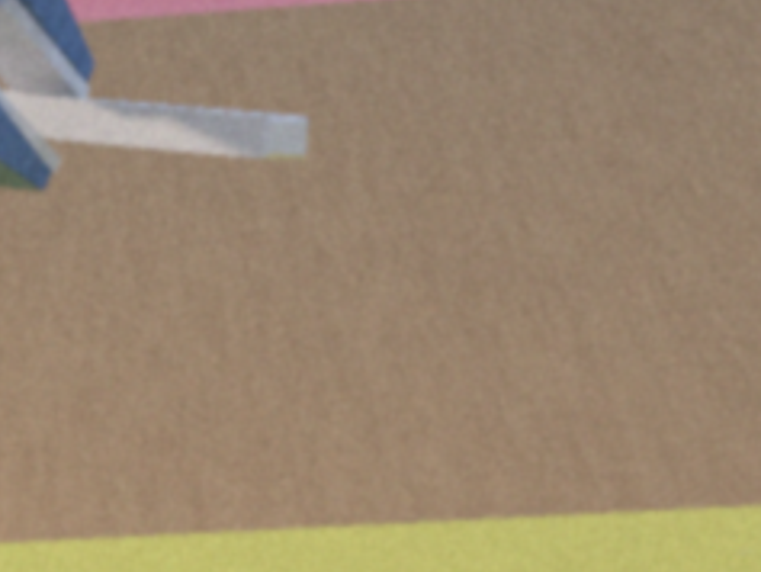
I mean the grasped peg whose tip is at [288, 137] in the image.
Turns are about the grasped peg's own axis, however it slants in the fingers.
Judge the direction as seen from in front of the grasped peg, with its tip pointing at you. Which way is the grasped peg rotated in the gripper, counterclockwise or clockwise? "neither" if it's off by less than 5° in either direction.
Counterclockwise

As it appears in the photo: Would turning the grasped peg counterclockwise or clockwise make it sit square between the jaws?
Clockwise

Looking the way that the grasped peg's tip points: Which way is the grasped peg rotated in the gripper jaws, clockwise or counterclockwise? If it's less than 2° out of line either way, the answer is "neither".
Clockwise

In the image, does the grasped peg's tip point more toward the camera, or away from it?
Toward
